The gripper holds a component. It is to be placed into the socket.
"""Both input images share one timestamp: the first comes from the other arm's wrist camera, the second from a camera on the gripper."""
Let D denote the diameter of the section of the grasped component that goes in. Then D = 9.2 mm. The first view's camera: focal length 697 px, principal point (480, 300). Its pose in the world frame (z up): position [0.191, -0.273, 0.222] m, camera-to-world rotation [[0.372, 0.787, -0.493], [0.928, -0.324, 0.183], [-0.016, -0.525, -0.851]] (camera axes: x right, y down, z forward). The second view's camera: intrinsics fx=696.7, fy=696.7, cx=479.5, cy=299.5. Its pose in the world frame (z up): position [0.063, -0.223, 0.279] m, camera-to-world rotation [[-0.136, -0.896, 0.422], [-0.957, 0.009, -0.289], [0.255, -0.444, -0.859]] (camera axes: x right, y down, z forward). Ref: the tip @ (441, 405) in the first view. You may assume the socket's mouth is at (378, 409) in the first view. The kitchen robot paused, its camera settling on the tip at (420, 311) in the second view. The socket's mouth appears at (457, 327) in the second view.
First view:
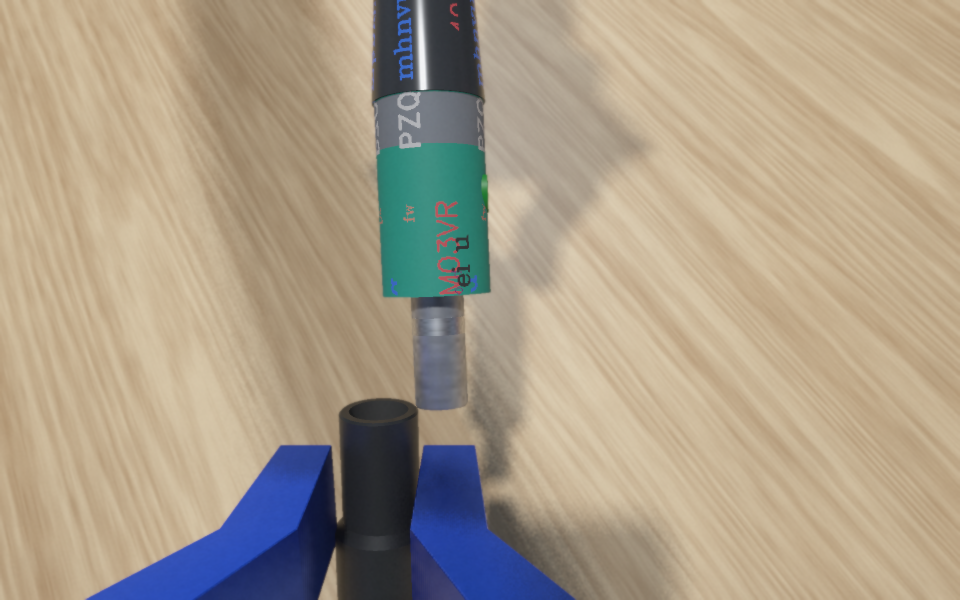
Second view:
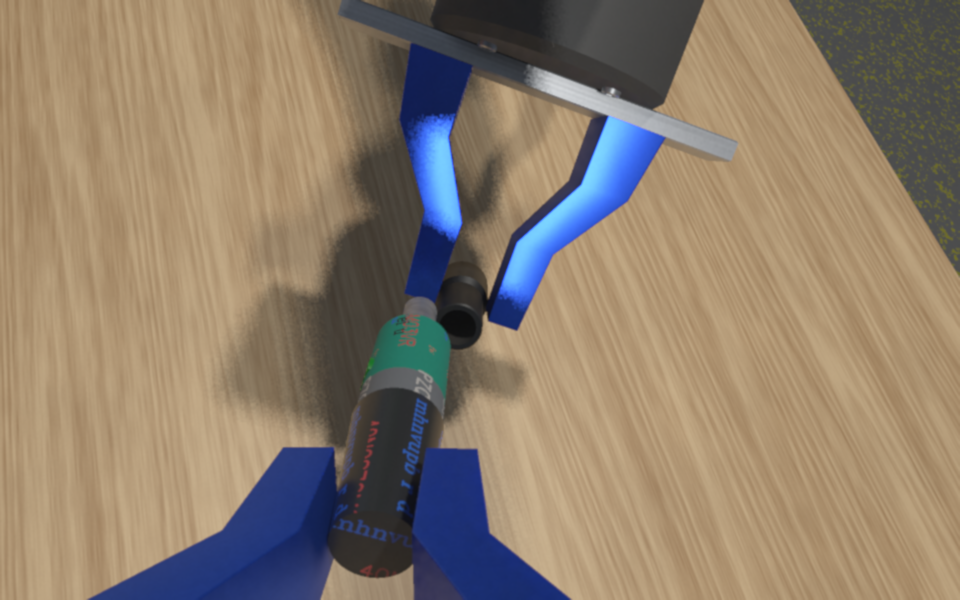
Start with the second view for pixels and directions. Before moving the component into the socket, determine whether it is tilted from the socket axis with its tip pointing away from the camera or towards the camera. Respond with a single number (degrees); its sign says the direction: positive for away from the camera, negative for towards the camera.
-8
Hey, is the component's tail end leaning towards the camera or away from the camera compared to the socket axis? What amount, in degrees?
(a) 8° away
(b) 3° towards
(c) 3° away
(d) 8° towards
a
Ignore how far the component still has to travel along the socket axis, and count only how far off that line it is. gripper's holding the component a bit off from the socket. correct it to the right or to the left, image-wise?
to the right
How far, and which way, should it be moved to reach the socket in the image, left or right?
10.9 mm right
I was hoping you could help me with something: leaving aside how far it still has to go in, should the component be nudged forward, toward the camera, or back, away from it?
back
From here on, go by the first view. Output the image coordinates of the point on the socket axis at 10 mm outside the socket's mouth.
(377, 355)
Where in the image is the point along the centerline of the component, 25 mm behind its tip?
(435, 262)
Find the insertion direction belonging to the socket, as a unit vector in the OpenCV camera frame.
[0.00, 0.98, 0.18]
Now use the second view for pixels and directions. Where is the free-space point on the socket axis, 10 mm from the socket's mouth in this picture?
(456, 340)
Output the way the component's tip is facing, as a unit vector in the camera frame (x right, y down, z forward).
[0.02, -0.45, 0.89]
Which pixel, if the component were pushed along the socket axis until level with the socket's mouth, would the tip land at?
(420, 309)
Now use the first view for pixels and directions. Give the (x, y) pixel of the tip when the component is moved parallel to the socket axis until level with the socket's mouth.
(441, 413)
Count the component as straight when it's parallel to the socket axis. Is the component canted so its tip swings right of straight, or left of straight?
Right
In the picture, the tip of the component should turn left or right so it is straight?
left
